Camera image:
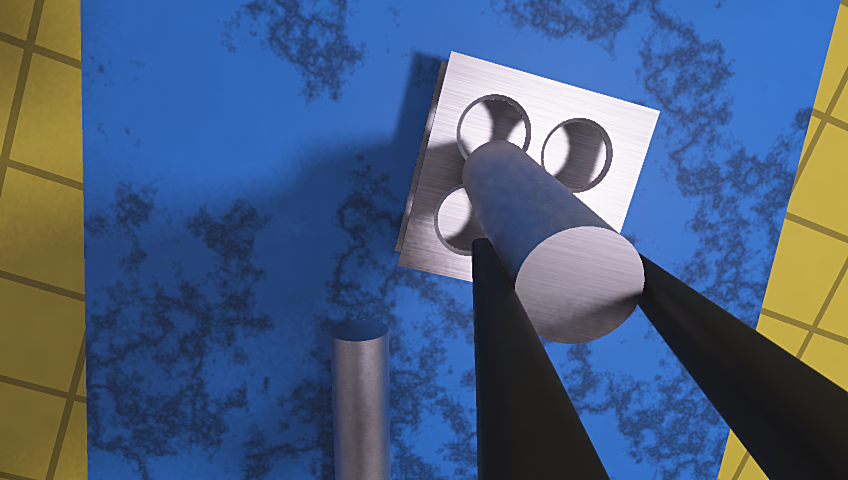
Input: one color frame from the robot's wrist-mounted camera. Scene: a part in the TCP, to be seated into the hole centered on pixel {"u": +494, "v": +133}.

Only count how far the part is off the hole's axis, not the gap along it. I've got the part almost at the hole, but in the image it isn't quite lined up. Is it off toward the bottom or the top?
bottom

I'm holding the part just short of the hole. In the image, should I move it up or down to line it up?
up

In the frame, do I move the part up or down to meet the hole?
up

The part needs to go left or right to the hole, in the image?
Right

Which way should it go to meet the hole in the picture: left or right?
Right

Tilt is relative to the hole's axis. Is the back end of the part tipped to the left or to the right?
left

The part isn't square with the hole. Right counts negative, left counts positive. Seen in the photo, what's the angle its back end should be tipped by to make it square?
-3°

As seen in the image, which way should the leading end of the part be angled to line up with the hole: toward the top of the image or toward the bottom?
bottom
